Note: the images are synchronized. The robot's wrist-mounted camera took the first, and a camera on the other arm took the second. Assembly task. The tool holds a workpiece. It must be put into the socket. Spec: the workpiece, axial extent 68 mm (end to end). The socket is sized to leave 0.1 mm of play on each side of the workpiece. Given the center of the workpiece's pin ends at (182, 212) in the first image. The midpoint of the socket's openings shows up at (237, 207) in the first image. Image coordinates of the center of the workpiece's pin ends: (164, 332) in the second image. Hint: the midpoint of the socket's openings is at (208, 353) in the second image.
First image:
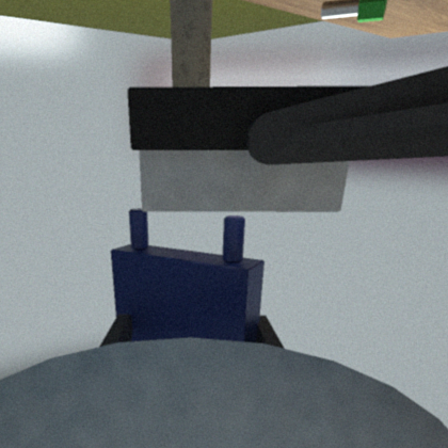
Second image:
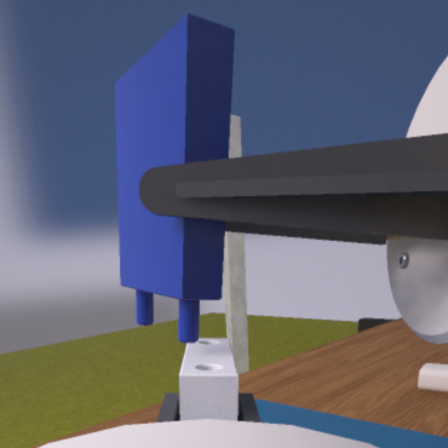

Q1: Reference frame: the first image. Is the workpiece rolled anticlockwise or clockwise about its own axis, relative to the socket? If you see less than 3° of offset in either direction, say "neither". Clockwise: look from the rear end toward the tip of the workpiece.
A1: anticlockwise
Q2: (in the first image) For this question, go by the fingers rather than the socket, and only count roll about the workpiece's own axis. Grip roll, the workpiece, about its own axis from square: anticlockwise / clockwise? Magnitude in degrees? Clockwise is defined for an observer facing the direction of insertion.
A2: 29.9° anticlockwise
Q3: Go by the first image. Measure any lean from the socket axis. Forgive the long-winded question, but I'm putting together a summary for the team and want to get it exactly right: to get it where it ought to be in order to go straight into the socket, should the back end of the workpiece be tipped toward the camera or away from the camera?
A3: Away
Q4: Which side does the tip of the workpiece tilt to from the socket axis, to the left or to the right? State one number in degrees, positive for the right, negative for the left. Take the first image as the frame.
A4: -0.1
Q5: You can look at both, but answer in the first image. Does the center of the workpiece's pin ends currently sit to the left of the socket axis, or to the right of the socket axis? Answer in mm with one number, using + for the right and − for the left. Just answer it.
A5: -14.1
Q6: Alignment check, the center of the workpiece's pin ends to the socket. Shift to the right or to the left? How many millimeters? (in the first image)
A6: 14.1 mm right
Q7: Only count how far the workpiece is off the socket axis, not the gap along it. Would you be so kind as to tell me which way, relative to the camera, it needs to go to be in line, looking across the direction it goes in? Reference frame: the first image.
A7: Toward the camera
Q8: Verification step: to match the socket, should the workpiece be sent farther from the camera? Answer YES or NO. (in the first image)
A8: NO
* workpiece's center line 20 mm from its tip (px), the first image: (183, 281)
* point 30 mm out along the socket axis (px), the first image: (231, 319)
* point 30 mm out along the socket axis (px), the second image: (208, 235)
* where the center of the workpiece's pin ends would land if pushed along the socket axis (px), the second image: (164, 343)
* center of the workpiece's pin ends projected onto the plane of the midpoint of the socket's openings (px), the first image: (182, 199)
